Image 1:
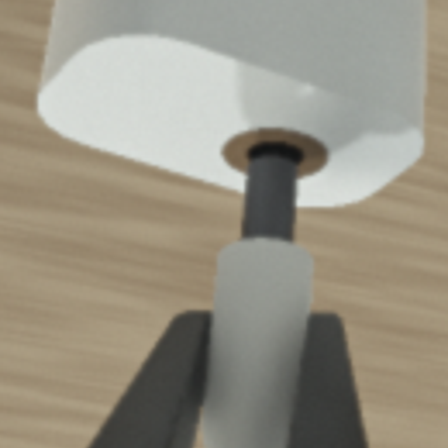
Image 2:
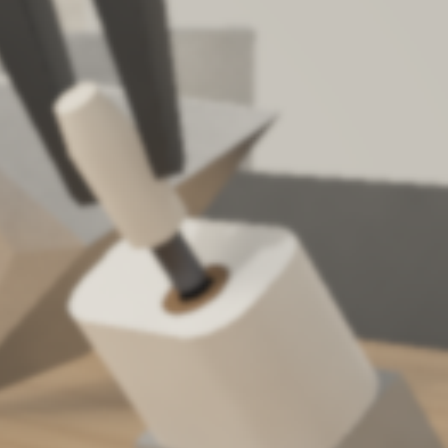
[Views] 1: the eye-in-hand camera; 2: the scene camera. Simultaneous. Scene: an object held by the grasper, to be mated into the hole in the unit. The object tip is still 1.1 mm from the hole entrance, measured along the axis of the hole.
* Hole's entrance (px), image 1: (275, 154)
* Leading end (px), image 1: (273, 162)
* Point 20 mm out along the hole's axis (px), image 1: (261, 335)
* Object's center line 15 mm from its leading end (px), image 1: (262, 297)
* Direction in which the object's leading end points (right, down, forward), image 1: [0.00, -0.78, 0.63]
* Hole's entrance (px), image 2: (195, 289)
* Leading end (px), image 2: (192, 283)
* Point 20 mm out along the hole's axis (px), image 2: (131, 186)
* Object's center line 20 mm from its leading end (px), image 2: (127, 180)
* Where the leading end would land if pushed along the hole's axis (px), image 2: (195, 288)
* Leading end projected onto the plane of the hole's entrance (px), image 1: (274, 153)

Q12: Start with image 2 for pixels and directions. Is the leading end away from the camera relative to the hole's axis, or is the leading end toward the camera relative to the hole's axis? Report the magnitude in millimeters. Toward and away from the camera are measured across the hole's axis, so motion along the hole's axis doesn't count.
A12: Away, 0.3 mm
